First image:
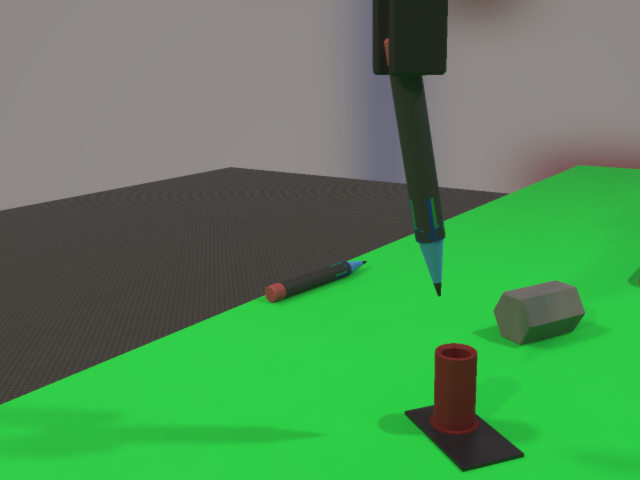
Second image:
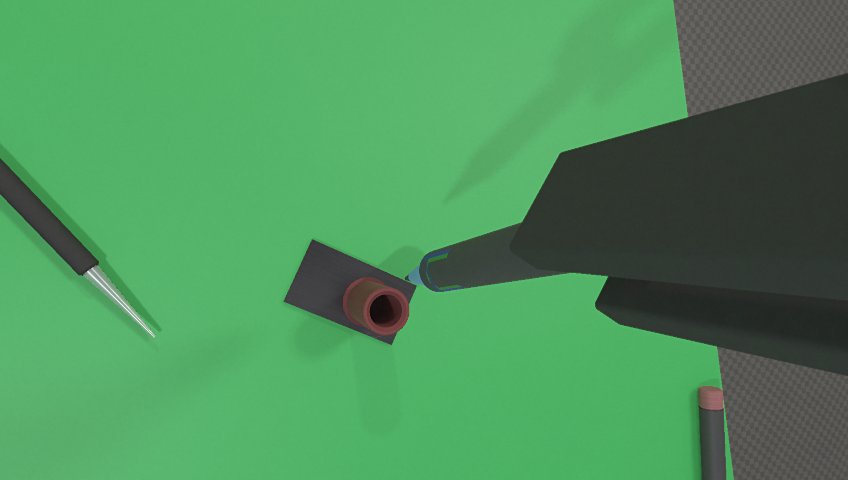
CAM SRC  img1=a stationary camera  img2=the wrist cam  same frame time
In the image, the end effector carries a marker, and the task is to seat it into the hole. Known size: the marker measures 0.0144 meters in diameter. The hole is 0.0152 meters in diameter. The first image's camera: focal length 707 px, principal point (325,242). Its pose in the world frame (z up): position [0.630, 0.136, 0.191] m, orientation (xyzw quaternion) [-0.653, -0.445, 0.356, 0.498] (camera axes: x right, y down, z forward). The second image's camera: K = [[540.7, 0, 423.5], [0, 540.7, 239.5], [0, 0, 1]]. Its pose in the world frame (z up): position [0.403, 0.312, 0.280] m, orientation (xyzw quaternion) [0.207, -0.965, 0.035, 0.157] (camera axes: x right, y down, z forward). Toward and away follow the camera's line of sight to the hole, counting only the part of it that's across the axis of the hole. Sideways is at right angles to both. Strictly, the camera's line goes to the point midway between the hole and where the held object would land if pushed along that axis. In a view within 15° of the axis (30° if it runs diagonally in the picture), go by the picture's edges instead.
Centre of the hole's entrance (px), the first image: (456,351)
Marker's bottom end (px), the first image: (439,295)
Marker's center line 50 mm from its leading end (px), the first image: (424,197)
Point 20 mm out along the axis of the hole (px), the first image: (457,314)
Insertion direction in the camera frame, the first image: [0.02, 0.97, 0.25]
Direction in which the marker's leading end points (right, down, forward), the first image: [0.19, 0.94, 0.29]
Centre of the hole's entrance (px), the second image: (386,311)
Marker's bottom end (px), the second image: (406,278)
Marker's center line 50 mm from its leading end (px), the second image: (466,264)
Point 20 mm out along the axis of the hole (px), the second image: (399,317)
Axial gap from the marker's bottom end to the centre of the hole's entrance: 35 mm
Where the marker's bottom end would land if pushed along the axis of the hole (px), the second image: (384,273)
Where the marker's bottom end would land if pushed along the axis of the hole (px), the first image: (438,361)

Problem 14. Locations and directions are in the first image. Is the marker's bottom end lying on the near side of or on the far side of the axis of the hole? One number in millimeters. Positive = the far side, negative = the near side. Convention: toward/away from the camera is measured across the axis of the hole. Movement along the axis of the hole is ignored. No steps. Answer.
-15

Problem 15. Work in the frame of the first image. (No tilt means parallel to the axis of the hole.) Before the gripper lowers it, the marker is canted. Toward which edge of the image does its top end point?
Left

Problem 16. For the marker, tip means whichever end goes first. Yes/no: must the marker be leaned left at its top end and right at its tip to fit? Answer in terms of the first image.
no

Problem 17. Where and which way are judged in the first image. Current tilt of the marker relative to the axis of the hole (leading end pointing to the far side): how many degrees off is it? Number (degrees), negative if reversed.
4

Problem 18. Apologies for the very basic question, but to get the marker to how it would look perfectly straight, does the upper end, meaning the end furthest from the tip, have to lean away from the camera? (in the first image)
Yes

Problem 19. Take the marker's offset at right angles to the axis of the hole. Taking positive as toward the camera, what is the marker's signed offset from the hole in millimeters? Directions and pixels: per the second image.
+7 mm

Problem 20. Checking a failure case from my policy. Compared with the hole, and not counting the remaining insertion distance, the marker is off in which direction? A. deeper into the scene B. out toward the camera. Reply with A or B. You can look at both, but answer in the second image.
B

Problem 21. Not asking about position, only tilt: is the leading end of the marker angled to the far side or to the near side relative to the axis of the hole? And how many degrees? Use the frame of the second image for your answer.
Near side, 2 degrees

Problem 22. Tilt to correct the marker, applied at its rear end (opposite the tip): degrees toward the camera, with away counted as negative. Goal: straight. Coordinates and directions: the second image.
2°
